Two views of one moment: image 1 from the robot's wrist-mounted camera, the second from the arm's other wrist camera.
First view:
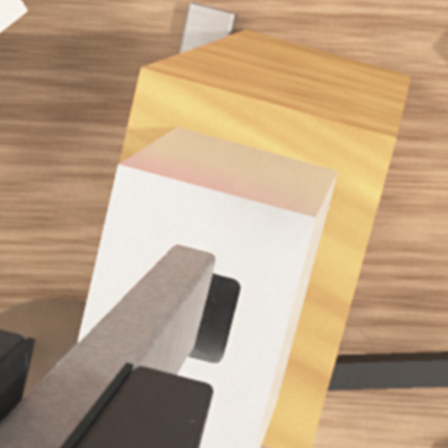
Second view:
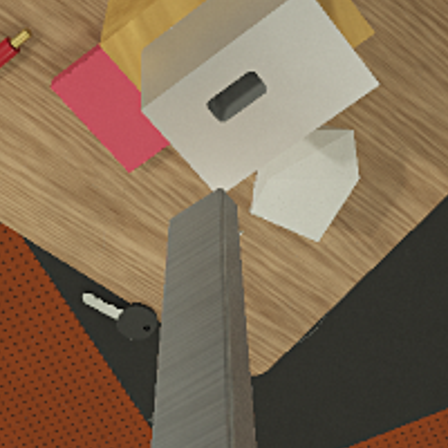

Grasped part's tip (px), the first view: (182, 298)
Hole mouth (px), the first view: (210, 317)
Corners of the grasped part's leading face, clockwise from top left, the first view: (172, 242), (217, 254), (192, 352), (147, 341)
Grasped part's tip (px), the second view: (202, 214)
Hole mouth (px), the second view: (236, 97)
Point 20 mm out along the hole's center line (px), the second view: (248, 134)
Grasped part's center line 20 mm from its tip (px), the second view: (202, 282)
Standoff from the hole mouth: 37 mm
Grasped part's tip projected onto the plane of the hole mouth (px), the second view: (191, 130)
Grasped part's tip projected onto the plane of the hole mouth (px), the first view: (230, 234)
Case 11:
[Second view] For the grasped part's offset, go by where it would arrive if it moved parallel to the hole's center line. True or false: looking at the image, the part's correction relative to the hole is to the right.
True
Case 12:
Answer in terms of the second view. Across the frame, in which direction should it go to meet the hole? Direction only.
right
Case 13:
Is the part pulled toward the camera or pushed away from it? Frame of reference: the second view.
pushed
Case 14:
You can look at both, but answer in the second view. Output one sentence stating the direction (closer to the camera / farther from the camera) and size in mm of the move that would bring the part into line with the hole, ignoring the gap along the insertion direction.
Move it 6 mm closer to the camera.
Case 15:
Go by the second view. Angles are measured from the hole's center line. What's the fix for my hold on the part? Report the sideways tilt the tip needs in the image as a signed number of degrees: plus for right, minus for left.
-5°
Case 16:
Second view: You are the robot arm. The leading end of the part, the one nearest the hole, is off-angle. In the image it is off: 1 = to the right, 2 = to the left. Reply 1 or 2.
1
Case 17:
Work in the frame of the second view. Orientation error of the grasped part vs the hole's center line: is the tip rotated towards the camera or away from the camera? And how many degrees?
0°
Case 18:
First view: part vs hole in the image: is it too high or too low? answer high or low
high
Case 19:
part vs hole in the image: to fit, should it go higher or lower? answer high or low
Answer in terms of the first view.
low
